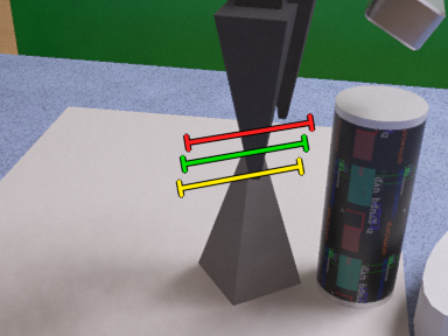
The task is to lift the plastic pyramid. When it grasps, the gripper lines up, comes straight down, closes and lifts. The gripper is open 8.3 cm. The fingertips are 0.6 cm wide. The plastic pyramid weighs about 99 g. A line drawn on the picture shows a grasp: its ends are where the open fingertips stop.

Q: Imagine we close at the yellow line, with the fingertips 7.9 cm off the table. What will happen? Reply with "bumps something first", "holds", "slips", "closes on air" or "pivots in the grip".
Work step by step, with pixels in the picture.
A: Open fingertips: (180, 188) and (300, 166)
Way in: clear.
The fingers overlap it by 2.6 cm from their tips.
Width at the pads: 1.8 cm
Once gripped, the pads press on it about 15° from head-on.
Weight: about 99 g
Center of mass: (250, 239), 0.0 cm horizontally from the middle of where it's gripped
The pads can hold that.
Answer: holds
